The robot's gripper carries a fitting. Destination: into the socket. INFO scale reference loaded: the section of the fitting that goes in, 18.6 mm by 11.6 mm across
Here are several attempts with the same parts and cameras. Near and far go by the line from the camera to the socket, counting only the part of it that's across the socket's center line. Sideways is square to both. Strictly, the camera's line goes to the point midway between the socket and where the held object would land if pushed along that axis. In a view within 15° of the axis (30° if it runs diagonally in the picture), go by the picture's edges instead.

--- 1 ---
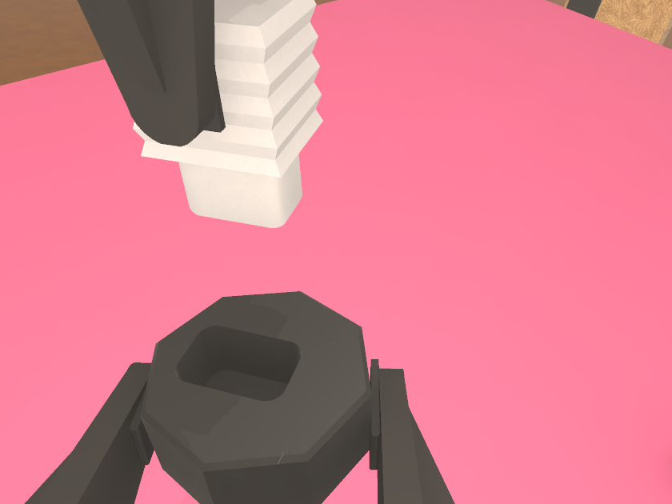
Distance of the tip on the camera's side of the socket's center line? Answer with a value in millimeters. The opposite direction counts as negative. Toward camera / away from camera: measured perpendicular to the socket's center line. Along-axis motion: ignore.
-17.0

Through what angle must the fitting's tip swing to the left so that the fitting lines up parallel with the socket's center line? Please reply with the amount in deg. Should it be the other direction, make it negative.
1

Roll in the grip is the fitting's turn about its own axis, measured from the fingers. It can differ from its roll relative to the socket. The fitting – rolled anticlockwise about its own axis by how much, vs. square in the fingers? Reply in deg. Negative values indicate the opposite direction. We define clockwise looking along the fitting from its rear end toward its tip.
0

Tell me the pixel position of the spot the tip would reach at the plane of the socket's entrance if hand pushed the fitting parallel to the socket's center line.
[261, 293]

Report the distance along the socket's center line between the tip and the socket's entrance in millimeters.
22.4 mm

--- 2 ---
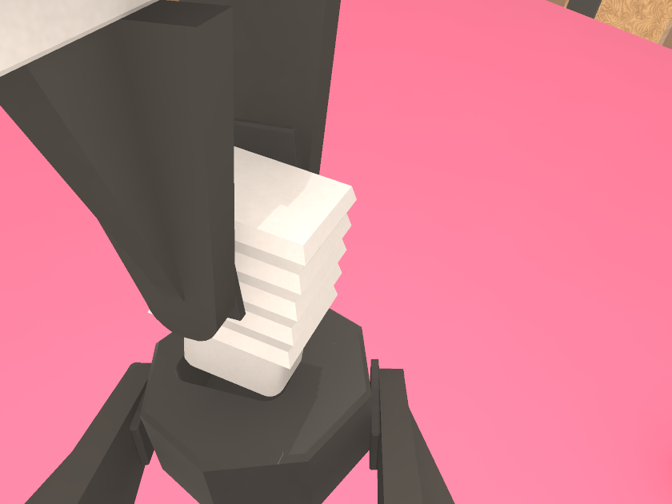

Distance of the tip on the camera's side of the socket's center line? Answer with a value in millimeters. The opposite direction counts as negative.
2.7

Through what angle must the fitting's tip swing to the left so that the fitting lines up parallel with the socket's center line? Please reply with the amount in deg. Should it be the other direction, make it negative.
-11

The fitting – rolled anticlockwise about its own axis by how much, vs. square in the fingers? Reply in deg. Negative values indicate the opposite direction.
0

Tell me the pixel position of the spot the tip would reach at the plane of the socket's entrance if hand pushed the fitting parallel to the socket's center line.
[246, 371]

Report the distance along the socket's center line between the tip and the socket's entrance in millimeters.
3.2 mm

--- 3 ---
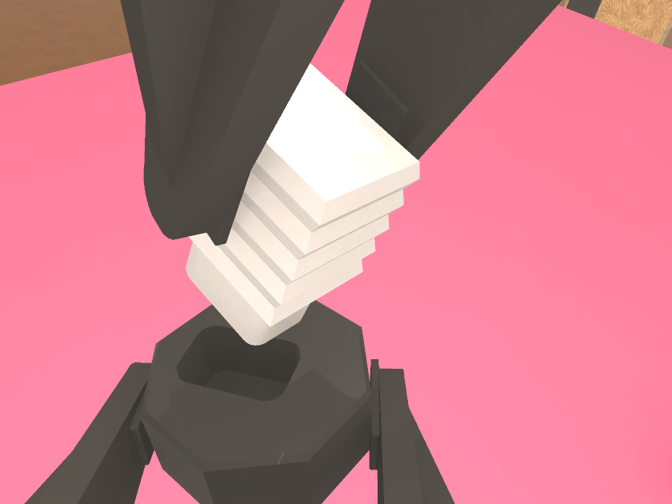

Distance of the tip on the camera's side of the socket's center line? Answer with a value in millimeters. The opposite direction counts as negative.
2.1

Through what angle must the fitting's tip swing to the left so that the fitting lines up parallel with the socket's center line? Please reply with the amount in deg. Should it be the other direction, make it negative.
-20

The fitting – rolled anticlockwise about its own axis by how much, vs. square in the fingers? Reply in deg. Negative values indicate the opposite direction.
10

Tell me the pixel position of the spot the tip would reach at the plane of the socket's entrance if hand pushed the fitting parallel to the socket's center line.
[256, 365]

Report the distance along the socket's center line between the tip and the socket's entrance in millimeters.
17.9 mm

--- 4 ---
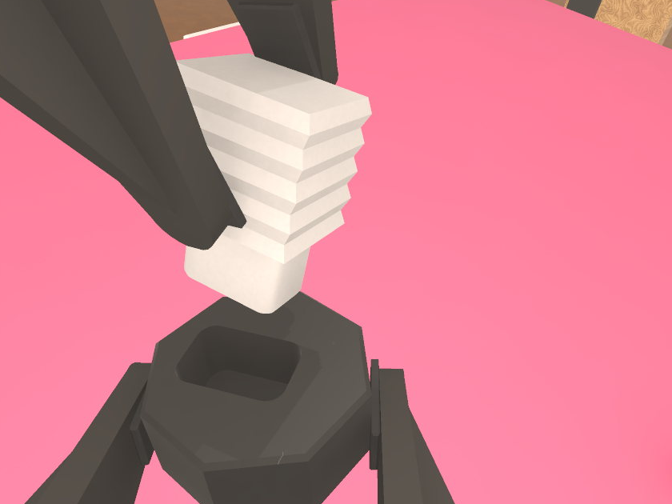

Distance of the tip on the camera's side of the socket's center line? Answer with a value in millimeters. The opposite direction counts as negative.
-4.7

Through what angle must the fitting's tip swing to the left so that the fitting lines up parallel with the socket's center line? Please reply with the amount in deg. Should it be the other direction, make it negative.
-16

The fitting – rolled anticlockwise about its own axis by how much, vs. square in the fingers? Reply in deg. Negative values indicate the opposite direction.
-4

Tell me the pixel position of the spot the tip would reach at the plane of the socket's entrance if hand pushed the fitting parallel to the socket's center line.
[253, 339]

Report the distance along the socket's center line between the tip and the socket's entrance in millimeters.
14.8 mm

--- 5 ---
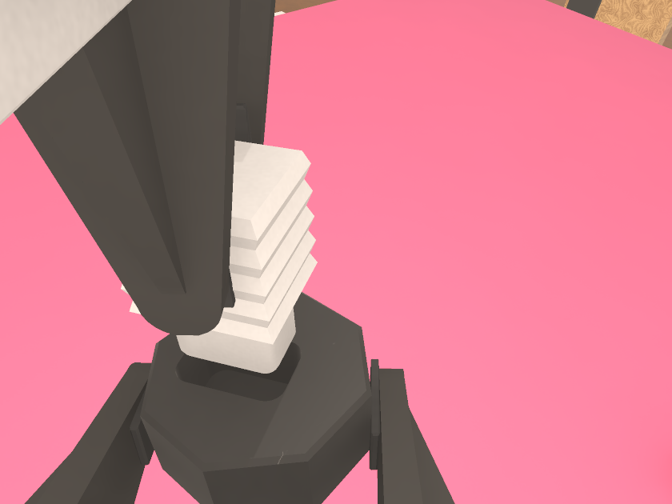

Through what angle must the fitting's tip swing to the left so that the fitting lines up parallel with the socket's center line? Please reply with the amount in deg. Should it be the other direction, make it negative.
0

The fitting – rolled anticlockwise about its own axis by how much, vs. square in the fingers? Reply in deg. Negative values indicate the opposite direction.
-15

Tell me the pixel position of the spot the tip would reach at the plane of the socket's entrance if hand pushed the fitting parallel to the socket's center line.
[243, 360]

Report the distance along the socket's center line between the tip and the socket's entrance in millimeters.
5.1 mm

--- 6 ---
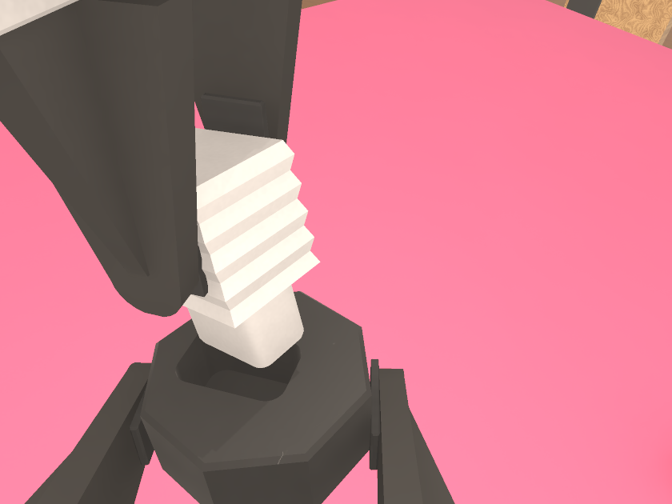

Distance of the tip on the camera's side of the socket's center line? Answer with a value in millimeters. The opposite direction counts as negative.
-1.3

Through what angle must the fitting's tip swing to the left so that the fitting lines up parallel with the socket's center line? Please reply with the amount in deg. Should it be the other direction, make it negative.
7

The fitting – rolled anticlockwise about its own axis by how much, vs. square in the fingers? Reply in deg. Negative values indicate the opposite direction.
-20

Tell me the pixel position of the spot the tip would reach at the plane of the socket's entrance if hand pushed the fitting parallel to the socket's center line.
[254, 352]

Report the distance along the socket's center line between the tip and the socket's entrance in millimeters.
4.3 mm

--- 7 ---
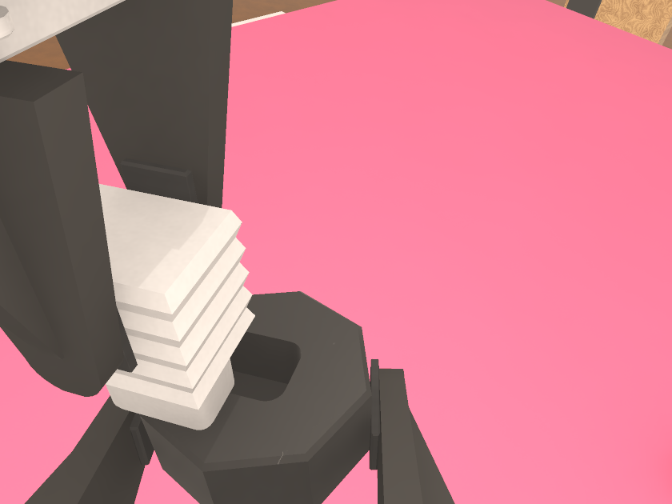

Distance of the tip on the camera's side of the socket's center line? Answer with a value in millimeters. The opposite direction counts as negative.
3.2

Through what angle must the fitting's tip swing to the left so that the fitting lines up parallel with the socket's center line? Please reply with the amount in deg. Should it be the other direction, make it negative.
-1

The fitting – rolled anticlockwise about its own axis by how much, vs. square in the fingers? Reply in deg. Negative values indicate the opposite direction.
0

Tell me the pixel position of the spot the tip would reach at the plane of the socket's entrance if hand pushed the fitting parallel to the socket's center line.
[176, 394]

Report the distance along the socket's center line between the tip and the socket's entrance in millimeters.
0.4 mm
